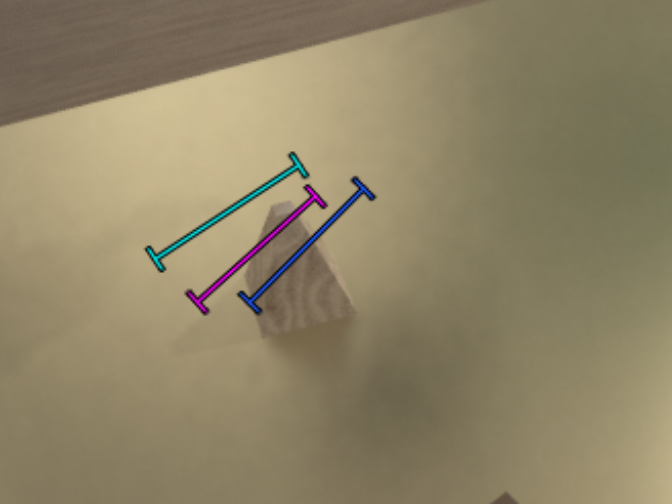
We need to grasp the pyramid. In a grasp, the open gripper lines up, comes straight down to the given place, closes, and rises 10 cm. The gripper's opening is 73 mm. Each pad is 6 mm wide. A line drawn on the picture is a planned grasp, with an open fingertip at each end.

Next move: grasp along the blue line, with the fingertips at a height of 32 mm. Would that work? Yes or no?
No
